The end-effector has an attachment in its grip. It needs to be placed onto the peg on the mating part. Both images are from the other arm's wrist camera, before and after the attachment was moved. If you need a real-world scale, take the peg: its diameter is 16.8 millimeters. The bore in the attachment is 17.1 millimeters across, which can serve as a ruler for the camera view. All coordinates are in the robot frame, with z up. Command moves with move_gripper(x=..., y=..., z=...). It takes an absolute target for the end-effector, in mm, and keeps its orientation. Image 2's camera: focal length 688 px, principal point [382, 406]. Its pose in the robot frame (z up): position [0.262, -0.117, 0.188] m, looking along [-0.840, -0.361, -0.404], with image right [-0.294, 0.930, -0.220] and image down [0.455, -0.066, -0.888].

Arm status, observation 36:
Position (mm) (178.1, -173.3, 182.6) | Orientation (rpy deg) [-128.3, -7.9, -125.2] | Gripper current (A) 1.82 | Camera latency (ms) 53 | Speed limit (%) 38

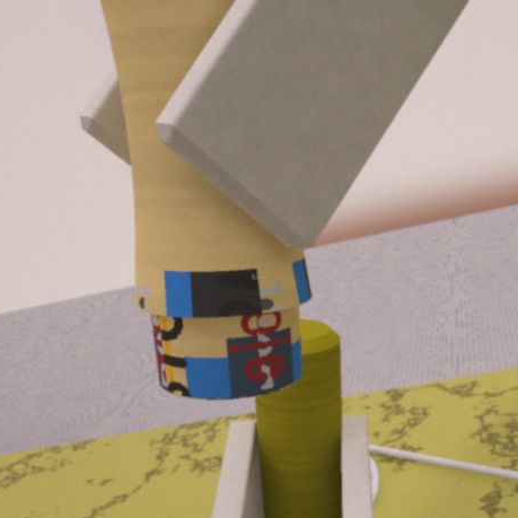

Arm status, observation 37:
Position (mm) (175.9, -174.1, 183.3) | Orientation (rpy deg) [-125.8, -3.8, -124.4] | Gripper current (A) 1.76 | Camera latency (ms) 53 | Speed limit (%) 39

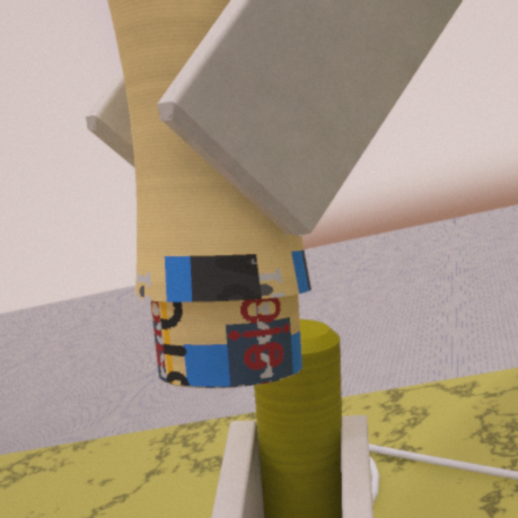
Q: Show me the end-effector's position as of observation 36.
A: (178.1, -173.3, 182.6)

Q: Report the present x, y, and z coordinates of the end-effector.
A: (175.9, -174.1, 183.3)

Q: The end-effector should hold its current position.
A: move_gripper(x=175.9, y=-174.1, z=183.3)
